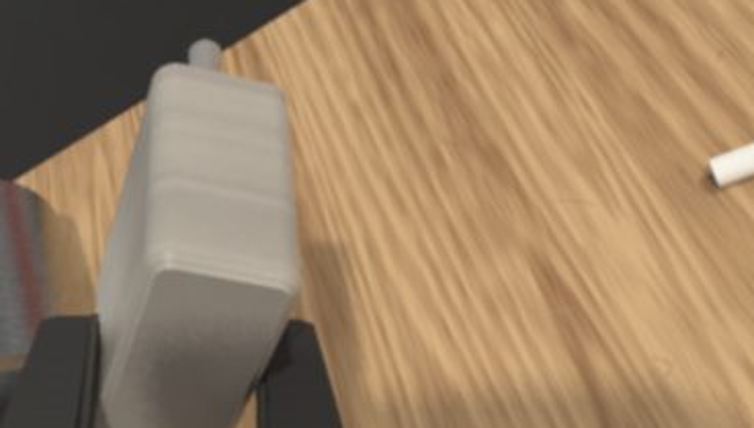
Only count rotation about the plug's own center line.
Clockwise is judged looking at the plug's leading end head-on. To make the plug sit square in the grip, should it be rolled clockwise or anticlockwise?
Clockwise

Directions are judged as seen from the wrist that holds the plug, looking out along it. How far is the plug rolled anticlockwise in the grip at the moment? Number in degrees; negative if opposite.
-15

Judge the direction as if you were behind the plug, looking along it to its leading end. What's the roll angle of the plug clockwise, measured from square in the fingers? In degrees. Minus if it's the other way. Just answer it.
15

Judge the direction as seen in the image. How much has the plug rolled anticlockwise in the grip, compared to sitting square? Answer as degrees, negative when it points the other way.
-15
